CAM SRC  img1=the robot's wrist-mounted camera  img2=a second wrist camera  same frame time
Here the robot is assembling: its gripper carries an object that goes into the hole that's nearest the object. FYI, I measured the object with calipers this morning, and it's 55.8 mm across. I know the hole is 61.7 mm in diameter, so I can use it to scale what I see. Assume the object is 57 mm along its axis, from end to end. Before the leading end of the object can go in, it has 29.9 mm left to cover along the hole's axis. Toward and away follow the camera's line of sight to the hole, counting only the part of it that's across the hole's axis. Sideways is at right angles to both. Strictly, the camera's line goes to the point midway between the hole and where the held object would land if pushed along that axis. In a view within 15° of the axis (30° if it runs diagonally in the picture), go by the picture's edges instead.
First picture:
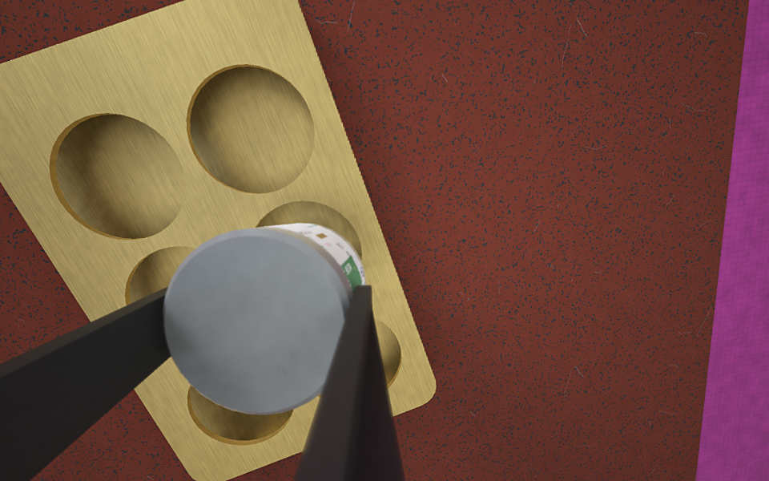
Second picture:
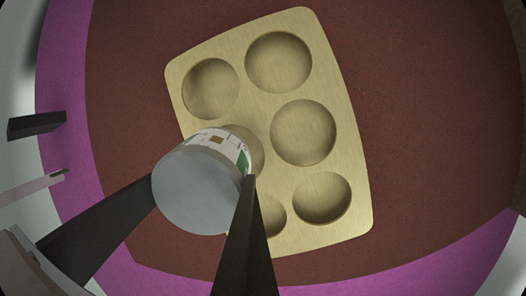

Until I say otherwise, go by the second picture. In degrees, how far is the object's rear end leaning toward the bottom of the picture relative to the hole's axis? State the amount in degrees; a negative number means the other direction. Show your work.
Leading end at [217, 160]
50 mm back along its center line: [197, 194]
If it were straight, that would be at [185, 183]
The difference has a component of 10.8 px toward the bottom of the picture
At about 1.64 px/mm, that's 10.8 / 1.64 = 6.6 mm
Its rear end leans asin(6.6 / 50) = 8° that way, so its leading end points toward the top of the picture
Answer: +8

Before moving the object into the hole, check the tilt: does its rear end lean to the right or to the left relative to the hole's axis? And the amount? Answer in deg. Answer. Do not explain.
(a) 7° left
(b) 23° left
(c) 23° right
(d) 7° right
d

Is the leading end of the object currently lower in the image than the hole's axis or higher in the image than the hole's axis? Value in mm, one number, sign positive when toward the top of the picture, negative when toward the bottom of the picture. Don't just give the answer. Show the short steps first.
Leading end at [217, 160], hole at [232, 156]
Gap along the axis ≈ 29.9 mm
Pushed straight in, it lands at [228, 151]
Its miss has a component of 4.6 px toward the top of the picture
Scale that way ≈ 1.03 px/mm
Offset = 4.6 / 1.03 = 4.5 mm
Answer: +4.5
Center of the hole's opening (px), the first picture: [306, 256]
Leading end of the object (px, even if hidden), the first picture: [306, 283]
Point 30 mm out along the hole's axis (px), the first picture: [297, 274]
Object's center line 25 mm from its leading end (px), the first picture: [289, 297]
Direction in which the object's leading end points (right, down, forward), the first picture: [0.02, -0.08, 1.00]
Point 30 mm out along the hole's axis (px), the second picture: [222, 165]
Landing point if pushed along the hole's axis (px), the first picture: [314, 264]

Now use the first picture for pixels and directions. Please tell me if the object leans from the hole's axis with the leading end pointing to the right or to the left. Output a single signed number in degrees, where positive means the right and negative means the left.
+10

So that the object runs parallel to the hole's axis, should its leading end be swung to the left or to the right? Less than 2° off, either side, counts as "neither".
Left

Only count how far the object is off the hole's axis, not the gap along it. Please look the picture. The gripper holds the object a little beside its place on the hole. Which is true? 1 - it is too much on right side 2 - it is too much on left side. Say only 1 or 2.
1
